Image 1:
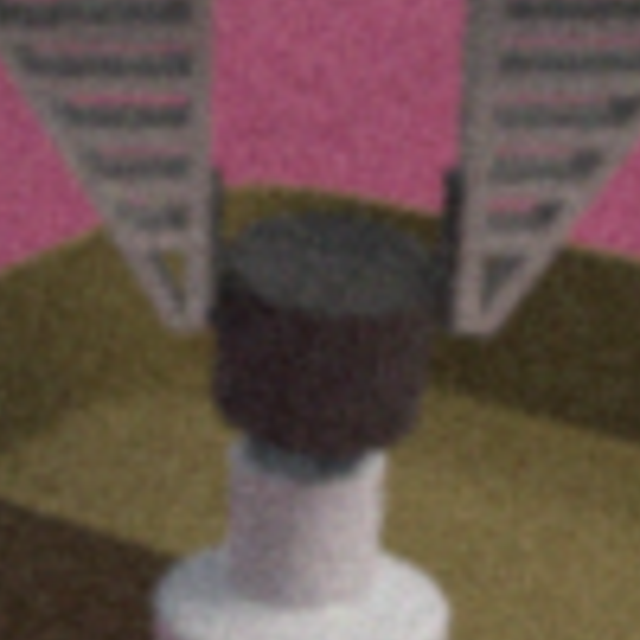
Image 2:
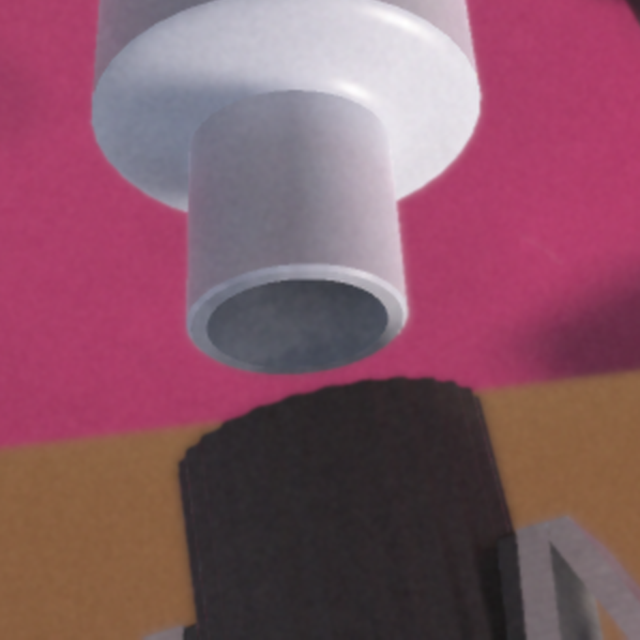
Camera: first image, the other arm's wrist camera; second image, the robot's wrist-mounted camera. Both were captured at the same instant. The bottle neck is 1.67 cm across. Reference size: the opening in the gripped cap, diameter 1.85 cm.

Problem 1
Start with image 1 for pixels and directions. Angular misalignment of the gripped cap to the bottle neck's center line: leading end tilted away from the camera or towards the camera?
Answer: away

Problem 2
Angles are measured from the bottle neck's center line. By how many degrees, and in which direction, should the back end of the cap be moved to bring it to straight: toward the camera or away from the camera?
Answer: 8°, away from the camera

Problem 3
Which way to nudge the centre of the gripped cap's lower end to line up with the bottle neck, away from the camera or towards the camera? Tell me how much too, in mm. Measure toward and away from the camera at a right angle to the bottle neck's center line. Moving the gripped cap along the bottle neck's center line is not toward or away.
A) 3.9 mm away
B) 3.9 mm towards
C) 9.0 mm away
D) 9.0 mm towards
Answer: A

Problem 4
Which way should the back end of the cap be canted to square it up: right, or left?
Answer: It should be canted left.

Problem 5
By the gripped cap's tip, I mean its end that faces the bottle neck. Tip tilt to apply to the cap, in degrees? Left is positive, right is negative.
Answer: -4°
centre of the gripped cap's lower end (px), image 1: (313, 402)
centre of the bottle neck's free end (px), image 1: (306, 451)
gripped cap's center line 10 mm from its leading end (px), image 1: (324, 324)
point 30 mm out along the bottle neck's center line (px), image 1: (318, 200)
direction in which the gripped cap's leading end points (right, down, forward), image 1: [0.01, 0.85, 0.52]
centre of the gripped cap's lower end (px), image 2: (332, 440)
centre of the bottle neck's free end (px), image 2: (298, 325)
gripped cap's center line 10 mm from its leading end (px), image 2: (359, 580)
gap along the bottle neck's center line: 7.8 mm
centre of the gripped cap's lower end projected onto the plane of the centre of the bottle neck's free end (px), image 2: (326, 344)
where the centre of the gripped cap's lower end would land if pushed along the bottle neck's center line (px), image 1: (310, 466)

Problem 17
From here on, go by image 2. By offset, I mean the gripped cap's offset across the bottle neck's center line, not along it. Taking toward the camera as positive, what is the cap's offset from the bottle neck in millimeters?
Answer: -3.3 mm
